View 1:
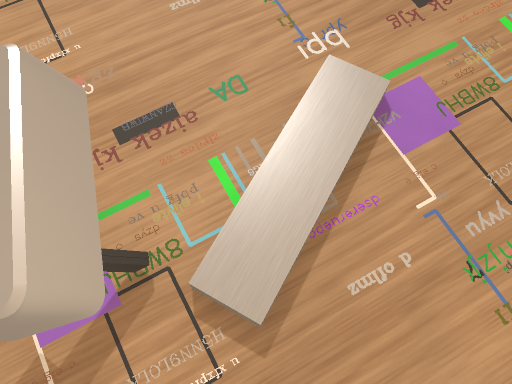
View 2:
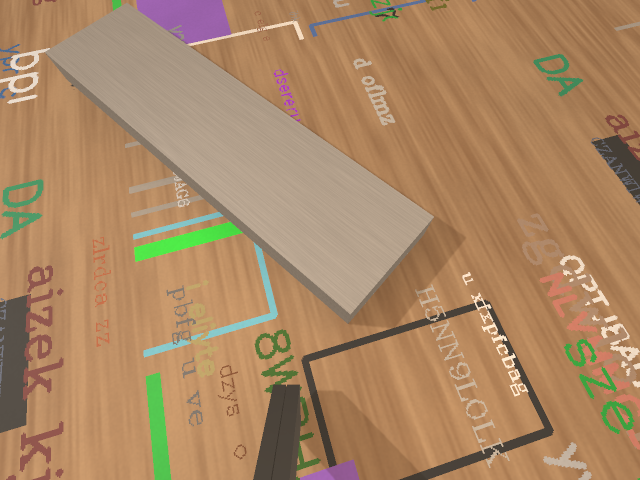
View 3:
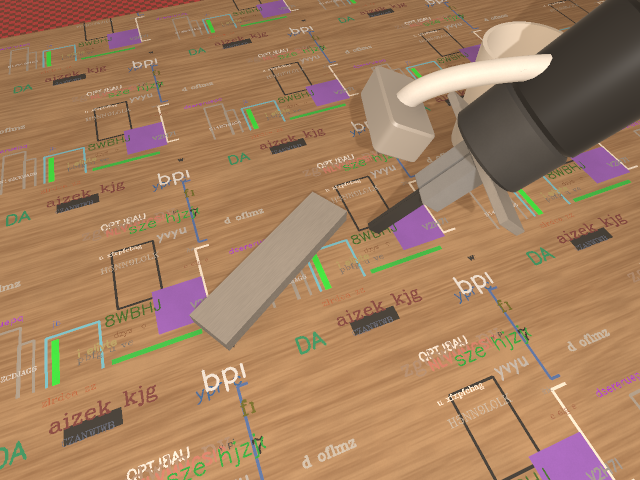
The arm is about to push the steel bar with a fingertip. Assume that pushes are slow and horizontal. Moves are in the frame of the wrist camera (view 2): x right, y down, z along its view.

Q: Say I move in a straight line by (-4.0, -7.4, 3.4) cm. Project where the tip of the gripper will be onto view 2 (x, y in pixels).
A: (181, 141)

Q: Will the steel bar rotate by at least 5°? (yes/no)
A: no
